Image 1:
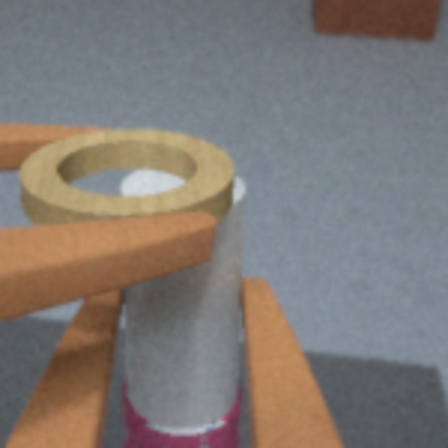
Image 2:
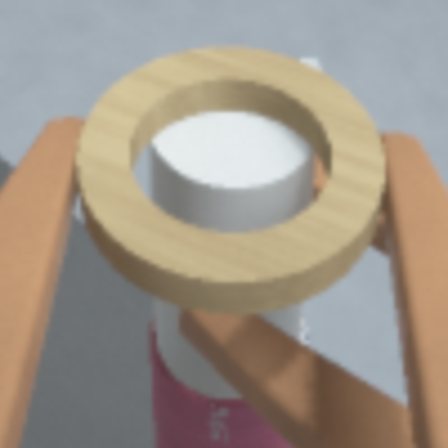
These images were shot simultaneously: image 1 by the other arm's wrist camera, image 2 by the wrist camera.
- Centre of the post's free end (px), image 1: [182, 186]
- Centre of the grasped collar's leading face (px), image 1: [128, 196]
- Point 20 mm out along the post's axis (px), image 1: [183, 87]
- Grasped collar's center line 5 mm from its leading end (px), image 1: [127, 171]
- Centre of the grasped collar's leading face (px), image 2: [229, 182]
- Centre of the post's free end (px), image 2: [233, 120]
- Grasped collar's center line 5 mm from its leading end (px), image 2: [230, 155]
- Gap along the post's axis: 0.2 mm
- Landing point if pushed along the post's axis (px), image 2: [229, 184]
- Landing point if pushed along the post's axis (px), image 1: [128, 197]
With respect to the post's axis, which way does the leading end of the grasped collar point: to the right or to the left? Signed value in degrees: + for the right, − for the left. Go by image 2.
0
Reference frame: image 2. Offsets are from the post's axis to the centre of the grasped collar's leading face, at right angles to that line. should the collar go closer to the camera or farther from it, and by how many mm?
farther from the camera, 11.3 mm
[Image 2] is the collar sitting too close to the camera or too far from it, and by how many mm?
too close to the camera, 11.3 mm
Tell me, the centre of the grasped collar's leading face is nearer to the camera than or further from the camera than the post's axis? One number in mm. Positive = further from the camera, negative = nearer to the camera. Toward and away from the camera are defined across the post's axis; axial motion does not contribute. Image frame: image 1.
-4.5
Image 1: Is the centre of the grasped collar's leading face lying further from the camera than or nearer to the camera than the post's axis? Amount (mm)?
Nearer, 4.5 mm
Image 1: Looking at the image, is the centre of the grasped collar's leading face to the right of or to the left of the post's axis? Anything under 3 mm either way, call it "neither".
Left
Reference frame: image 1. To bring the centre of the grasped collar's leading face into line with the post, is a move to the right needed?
Yes
